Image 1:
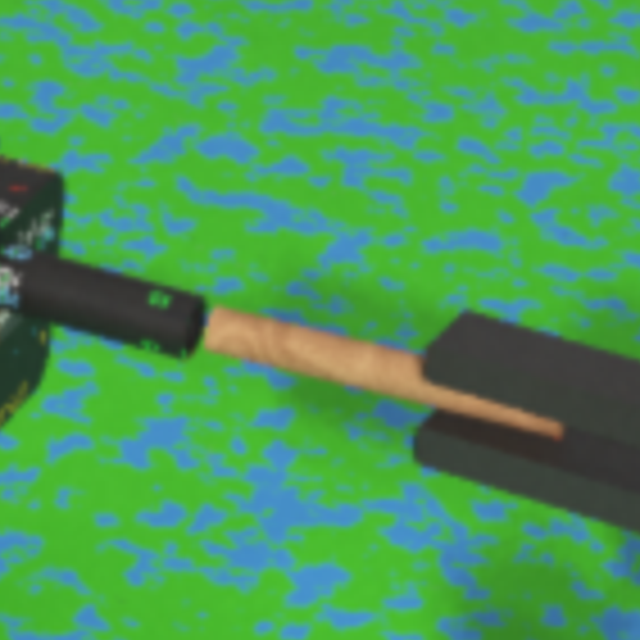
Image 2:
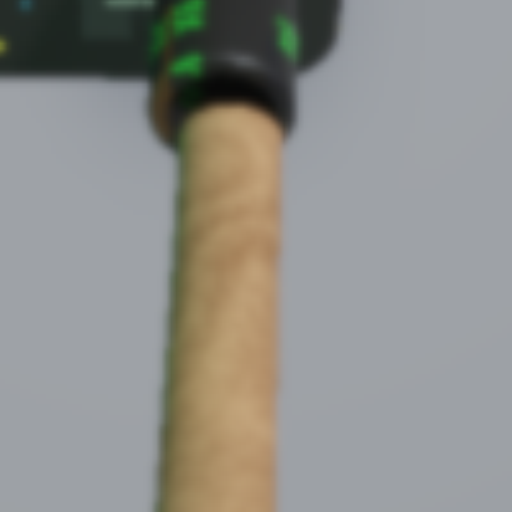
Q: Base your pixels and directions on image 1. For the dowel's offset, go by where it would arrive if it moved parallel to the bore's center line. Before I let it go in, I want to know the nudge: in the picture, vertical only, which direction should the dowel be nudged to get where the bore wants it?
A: Down
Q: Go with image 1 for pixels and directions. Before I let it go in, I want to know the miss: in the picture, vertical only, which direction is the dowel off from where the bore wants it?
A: Up
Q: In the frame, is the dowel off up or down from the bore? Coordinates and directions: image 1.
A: up
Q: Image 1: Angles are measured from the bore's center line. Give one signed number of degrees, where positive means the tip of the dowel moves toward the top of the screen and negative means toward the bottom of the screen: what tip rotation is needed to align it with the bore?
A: 2
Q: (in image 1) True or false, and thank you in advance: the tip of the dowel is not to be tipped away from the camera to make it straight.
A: False
